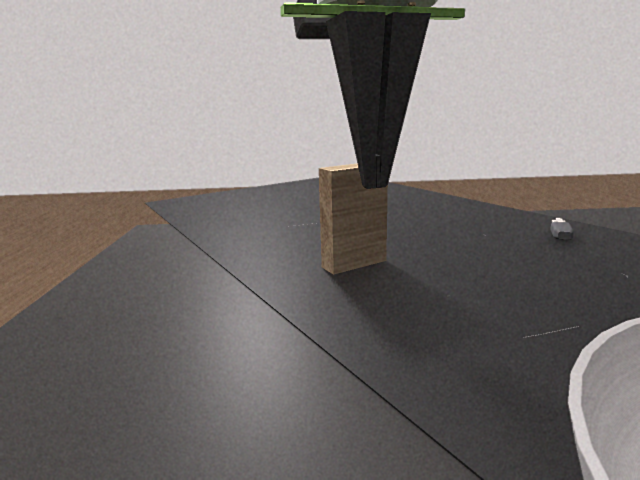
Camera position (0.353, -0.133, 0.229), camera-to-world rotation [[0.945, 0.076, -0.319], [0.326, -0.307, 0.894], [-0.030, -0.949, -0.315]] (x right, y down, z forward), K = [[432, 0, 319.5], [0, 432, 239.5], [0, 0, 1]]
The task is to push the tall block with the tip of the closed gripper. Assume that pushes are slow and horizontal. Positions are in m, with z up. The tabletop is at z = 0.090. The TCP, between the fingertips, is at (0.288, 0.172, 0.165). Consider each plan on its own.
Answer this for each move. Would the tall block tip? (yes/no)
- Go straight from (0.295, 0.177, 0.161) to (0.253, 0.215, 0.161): yes
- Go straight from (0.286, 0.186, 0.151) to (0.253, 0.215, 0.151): yes
